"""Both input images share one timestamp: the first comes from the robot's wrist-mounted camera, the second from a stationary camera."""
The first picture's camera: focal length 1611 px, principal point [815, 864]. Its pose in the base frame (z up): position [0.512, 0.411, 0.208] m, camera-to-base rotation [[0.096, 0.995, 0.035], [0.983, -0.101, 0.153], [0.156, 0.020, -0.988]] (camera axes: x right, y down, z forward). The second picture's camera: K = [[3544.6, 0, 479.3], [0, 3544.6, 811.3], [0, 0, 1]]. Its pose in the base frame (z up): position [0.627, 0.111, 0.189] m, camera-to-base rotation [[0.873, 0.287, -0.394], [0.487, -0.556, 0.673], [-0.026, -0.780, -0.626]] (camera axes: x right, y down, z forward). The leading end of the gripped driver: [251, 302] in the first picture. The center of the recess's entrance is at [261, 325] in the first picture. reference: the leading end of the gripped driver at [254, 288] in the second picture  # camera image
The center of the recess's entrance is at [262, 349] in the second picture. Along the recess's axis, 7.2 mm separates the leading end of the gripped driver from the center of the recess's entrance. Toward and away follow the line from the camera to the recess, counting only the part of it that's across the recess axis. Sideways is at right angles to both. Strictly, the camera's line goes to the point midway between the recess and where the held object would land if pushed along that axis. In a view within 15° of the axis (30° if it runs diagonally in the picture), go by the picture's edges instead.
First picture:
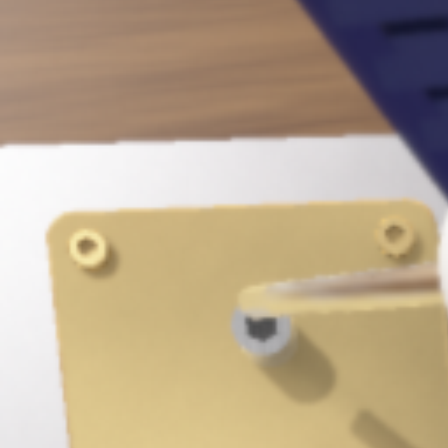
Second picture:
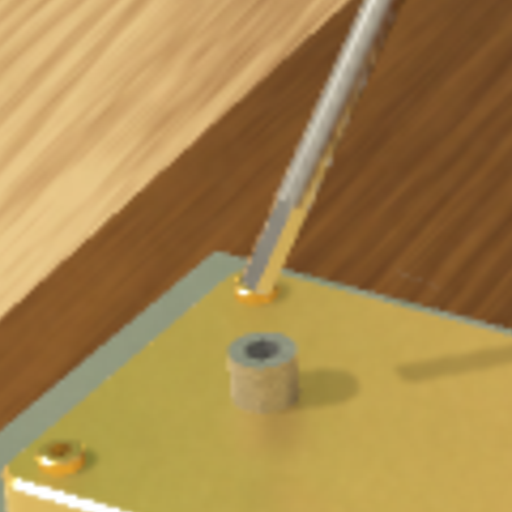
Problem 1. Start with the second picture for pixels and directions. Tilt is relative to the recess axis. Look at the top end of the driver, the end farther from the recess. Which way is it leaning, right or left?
Right
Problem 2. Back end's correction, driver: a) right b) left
b
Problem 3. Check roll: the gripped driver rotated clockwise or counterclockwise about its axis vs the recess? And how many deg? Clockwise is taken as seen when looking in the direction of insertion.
Hard to tell from this view: probably between 15° clockwise and 13° counterclockwise. I'd look again from closer, or from another side.
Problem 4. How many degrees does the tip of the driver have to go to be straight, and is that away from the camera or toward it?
15°, away from the camera
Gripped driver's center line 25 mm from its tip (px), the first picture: [325, 295]
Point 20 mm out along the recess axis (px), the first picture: [229, 271]
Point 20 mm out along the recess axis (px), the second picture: [249, 181]
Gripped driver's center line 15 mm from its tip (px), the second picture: [312, 159]
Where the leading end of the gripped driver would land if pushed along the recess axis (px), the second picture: [258, 347]
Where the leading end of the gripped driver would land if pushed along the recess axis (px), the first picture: [262, 321]
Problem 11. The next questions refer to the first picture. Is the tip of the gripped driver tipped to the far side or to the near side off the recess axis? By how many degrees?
26° to the far side
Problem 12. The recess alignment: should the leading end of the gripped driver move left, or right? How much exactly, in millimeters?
0.4 mm left
